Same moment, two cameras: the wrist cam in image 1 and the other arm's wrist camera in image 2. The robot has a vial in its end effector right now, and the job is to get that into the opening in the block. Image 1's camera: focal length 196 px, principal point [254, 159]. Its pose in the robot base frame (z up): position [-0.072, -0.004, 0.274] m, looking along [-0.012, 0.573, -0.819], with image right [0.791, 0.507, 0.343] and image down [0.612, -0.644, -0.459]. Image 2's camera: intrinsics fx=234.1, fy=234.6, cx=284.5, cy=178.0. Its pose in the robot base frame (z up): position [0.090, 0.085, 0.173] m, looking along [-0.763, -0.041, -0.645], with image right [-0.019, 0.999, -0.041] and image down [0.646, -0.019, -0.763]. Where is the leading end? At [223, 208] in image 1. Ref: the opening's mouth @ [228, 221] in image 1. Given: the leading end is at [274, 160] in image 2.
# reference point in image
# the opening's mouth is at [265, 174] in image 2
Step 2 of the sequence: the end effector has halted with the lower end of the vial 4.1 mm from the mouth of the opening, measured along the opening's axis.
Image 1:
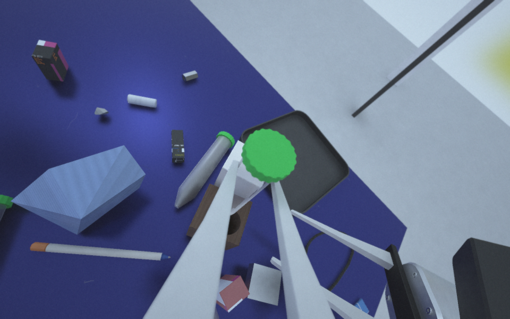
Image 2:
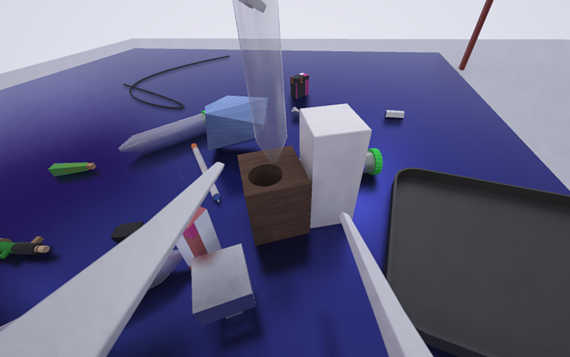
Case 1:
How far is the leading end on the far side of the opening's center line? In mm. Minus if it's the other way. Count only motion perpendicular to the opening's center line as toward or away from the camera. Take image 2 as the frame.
12
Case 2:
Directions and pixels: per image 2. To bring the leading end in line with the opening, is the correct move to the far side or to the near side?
near side
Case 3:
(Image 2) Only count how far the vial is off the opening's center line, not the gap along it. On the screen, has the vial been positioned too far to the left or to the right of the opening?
It has been positioned too far to the right.
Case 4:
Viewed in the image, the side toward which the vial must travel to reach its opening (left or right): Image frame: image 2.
Left
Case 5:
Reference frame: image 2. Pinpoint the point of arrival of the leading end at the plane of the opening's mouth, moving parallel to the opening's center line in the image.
[274, 164]
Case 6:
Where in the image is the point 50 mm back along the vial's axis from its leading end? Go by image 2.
[267, 102]
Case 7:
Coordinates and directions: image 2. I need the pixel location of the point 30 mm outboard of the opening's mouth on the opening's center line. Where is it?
[261, 142]
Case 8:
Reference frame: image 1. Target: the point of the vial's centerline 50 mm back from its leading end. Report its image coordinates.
[234, 195]
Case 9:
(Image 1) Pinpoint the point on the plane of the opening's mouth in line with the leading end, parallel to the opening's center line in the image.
[222, 209]
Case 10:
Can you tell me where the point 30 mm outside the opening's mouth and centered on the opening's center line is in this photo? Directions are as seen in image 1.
[235, 215]
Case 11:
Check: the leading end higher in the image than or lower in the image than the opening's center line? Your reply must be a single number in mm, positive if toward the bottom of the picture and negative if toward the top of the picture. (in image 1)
-13
